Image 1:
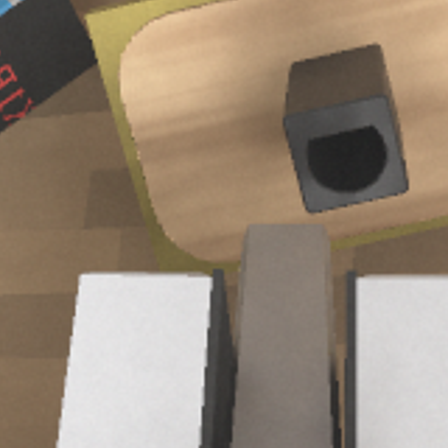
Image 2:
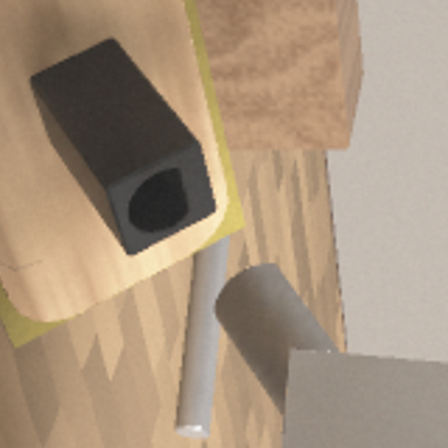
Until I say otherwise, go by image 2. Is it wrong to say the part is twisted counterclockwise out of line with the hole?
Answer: Yes

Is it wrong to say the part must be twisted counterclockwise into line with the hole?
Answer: No

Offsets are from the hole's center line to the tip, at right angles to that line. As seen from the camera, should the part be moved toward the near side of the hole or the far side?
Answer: far
